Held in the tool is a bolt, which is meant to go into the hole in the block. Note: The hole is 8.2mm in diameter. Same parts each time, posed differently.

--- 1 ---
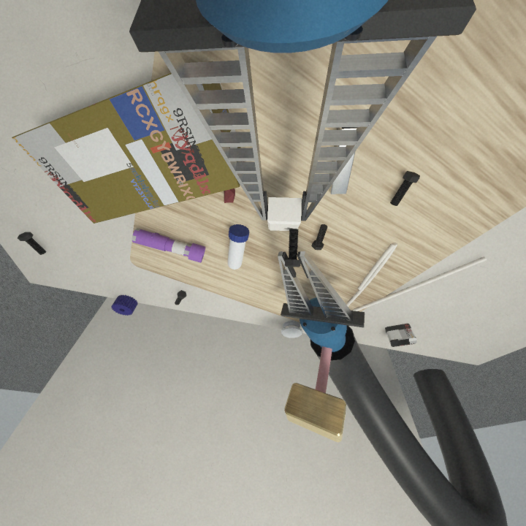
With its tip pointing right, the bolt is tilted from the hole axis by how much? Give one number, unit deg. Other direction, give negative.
0

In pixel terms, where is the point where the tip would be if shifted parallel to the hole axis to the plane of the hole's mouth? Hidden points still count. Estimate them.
(294, 228)

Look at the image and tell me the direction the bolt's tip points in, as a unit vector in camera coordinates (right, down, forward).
[0.05, -1.00, 0.06]

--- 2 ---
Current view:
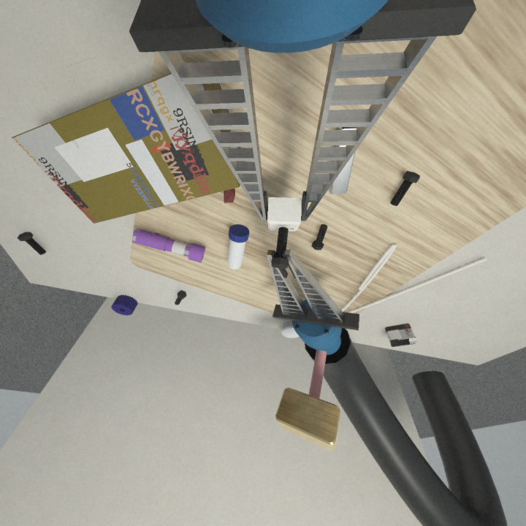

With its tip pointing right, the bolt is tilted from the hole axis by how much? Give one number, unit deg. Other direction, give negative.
3

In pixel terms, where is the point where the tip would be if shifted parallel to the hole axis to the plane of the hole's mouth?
(283, 226)

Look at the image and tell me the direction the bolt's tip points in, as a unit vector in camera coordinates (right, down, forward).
[0.12, -0.97, 0.22]
